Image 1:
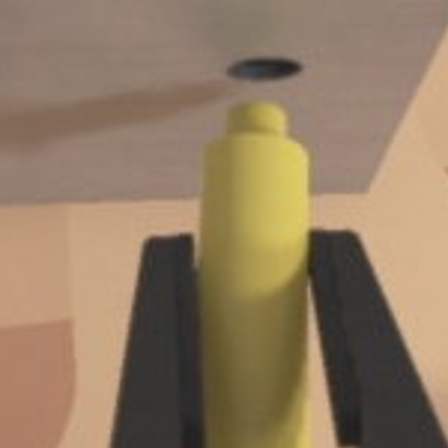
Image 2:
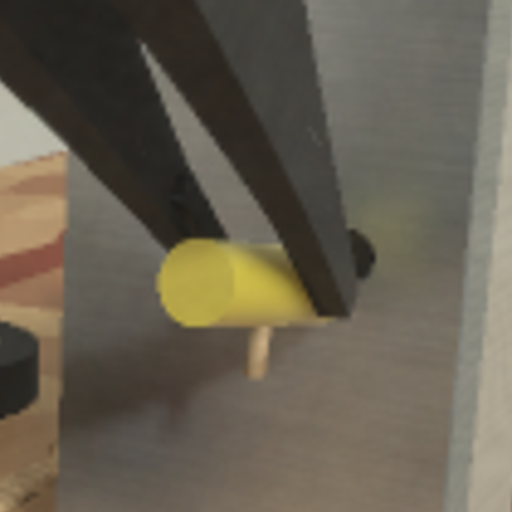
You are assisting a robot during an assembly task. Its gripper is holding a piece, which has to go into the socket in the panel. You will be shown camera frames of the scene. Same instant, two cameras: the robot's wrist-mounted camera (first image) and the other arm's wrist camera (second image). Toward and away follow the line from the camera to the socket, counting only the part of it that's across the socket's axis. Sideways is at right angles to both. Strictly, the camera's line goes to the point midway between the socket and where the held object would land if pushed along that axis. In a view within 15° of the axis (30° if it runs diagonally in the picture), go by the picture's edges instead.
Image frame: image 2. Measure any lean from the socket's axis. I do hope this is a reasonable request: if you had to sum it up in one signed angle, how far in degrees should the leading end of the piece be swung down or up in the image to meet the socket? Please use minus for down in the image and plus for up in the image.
+11°
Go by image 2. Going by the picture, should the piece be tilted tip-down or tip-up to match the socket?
tip-up
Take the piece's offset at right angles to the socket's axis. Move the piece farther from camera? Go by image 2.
No
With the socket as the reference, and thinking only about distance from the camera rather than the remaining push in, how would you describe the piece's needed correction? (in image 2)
Closer to the camera
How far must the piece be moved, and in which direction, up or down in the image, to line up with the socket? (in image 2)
3 mm up
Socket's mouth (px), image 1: [264, 70]
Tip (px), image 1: [254, 114]
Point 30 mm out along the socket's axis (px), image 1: [279, 323]
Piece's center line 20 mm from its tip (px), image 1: [252, 270]
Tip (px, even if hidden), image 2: [330, 286]
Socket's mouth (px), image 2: [348, 256]
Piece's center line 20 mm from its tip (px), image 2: [276, 285]
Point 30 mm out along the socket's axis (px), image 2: [276, 288]
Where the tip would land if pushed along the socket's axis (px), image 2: [340, 282]
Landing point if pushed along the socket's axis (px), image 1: [252, 81]
